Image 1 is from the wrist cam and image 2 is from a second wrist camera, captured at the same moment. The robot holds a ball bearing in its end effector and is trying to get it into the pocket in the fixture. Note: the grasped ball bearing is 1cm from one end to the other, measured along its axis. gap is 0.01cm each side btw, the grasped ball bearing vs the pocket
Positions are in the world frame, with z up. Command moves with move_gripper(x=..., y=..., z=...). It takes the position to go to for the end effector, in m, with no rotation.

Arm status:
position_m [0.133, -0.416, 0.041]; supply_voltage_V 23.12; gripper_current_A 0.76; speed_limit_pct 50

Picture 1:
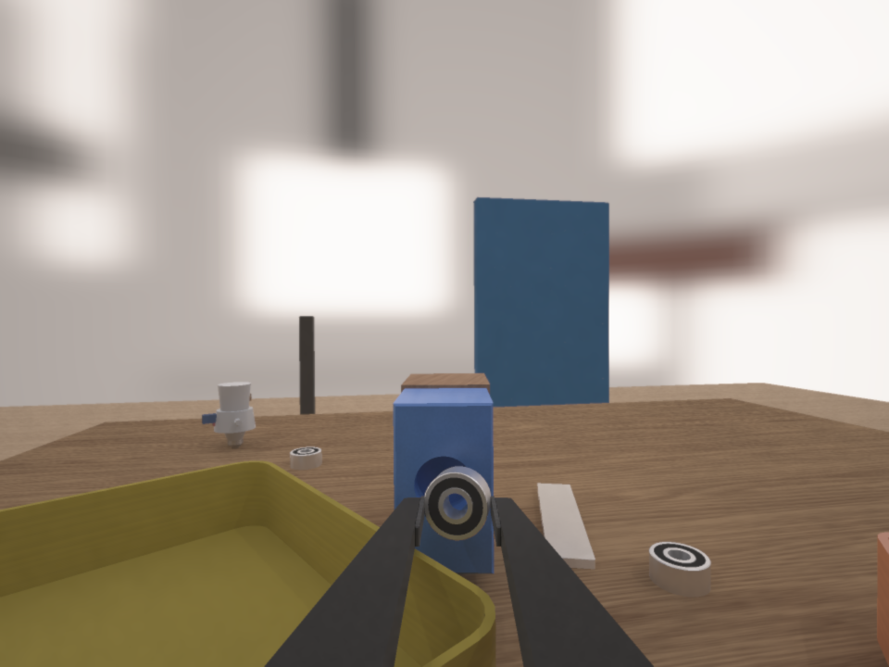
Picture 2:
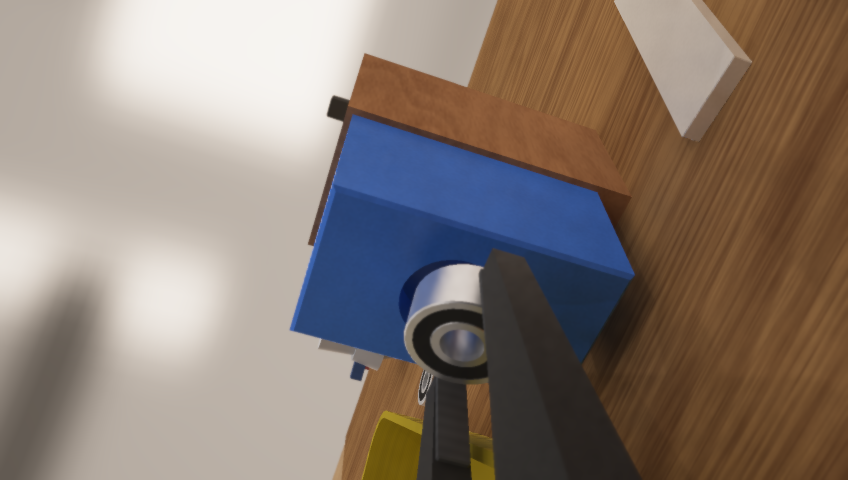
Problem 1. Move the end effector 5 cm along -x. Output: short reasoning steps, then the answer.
Now at [0.133, -0.416, 0.041]
Move by [-0.050, 0.000, 0.000]
x: 0.133 - 0.050 = 0.083
y: -0.416 + 0.000 = -0.416
z: 0.041 + 0.000 = 0.041
=> move_gripper(x=0.083, y=-0.416, z=0.041)
